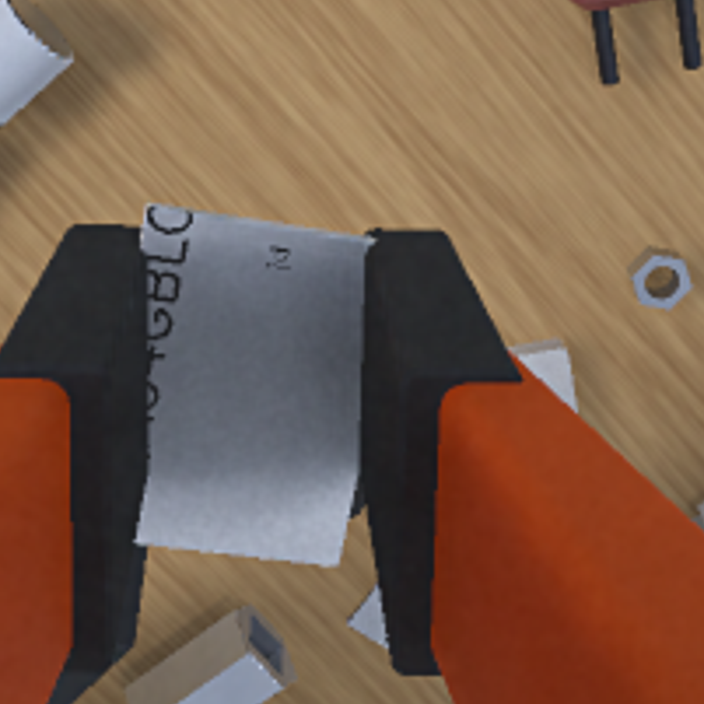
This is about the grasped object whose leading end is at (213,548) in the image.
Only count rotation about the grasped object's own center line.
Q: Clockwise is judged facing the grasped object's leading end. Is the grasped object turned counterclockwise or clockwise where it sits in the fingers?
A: Clockwise
